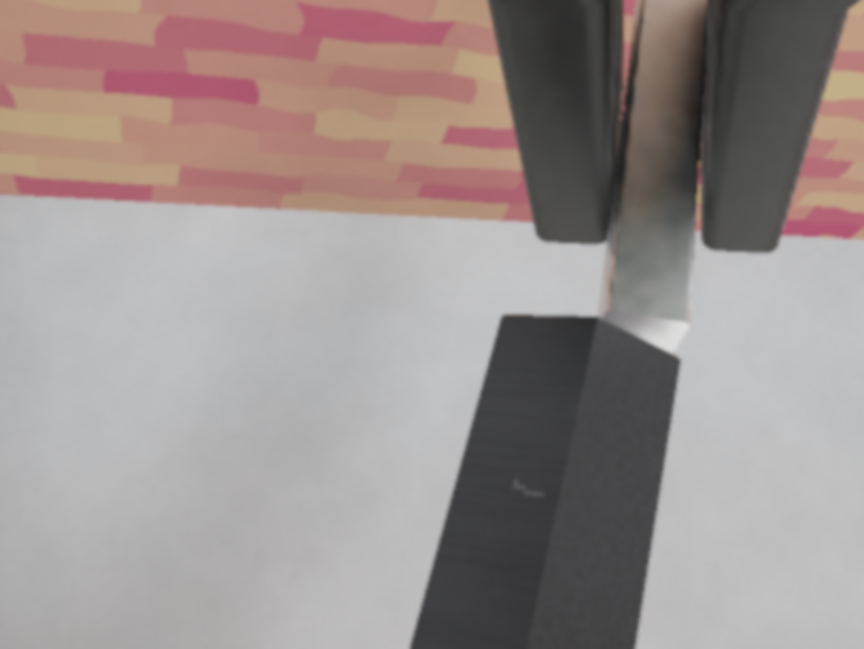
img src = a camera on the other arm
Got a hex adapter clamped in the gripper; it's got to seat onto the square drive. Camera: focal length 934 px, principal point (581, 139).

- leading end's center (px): (585, 351)
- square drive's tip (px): (640, 332)
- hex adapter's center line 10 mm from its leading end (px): (556, 488)
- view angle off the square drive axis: 68.3°
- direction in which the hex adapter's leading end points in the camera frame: [0.21, -0.82, 0.54]
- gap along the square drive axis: 0.002 m
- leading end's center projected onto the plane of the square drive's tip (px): (589, 323)
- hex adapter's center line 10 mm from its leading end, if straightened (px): (568, 490)

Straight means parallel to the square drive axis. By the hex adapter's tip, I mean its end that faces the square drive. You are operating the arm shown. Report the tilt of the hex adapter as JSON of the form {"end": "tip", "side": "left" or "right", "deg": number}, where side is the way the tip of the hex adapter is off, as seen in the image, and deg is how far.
{"end": "tip", "side": "right", "deg": 4.9}

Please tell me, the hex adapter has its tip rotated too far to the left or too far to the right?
Too far to the right.

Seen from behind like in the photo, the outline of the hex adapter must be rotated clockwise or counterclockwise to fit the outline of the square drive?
clockwise

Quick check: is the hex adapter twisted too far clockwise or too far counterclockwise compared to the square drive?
counterclockwise
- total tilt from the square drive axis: 4.9°
